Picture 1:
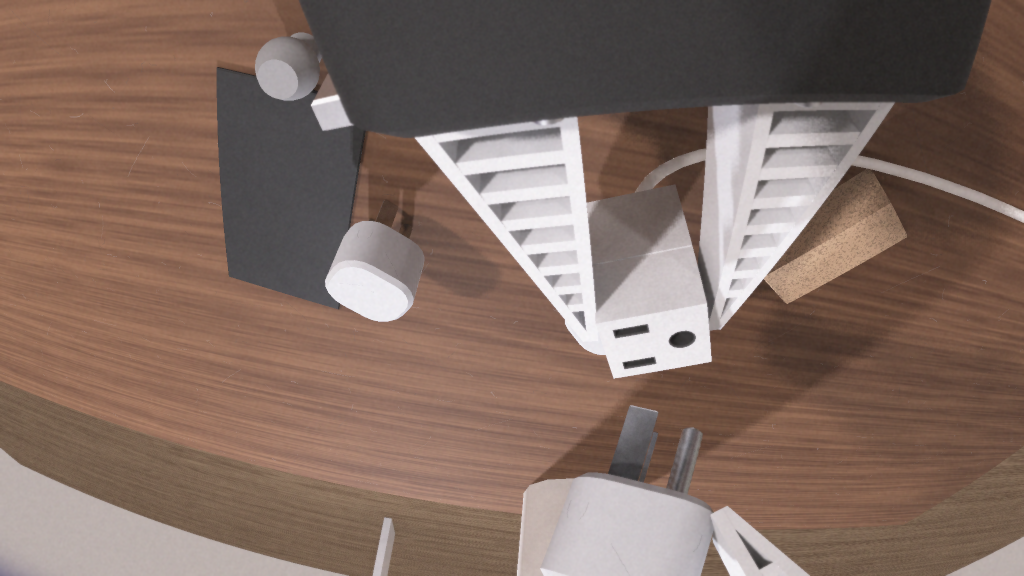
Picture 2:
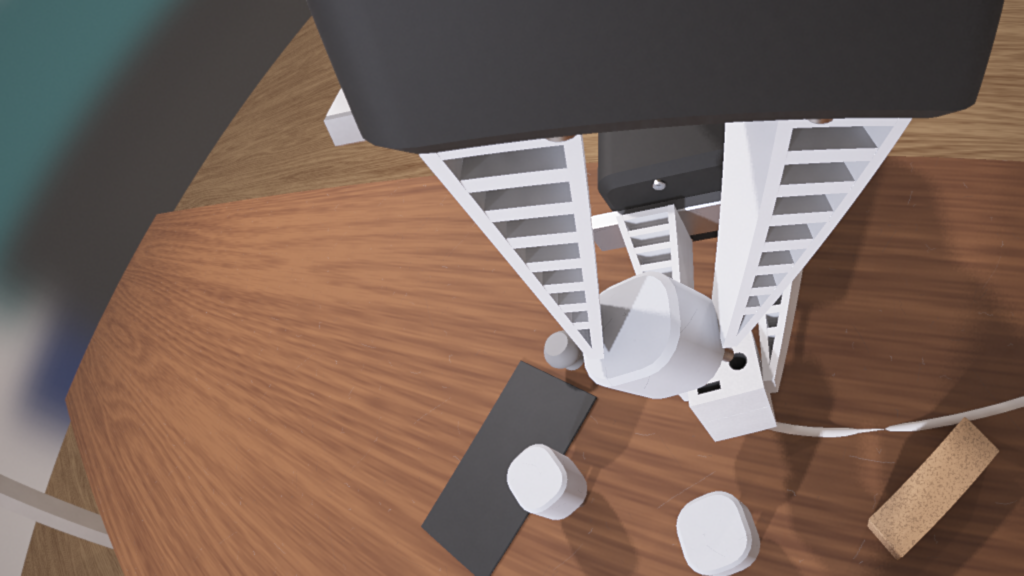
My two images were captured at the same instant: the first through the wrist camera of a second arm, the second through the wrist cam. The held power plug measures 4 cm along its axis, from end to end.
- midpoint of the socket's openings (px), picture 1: [657, 344]
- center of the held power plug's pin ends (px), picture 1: [667, 424]
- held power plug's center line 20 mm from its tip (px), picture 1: [641, 511]
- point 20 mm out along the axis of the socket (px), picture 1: [667, 419]
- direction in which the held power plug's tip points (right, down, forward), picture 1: [0.36, -0.80, 0.47]
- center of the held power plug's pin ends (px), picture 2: [710, 359]
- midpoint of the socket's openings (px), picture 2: [720, 366]
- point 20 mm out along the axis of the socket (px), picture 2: [707, 339]
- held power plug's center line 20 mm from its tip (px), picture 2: [671, 345]
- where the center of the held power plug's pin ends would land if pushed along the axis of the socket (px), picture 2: [722, 382]
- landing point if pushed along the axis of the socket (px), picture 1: [658, 358]
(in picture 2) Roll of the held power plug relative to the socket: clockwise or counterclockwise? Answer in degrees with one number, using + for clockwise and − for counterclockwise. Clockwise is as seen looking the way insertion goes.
7
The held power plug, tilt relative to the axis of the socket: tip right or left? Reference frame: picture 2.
right
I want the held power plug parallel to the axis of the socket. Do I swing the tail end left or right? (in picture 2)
right
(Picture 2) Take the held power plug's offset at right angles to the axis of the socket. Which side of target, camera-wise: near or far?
Near.
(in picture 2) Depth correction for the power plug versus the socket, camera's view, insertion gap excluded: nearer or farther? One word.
farther
